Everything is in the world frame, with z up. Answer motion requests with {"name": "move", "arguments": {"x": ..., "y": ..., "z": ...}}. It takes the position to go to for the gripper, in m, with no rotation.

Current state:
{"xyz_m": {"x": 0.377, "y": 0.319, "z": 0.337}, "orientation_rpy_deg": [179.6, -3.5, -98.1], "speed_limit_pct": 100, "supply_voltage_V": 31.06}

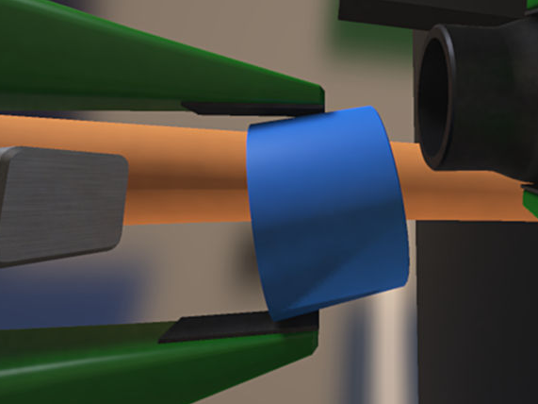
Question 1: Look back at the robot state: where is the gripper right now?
{"x": 0.377, "y": 0.319, "z": 0.337}

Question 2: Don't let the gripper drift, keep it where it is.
{"name": "move", "arguments": {"x": 0.377, "y": 0.319, "z": 0.337}}
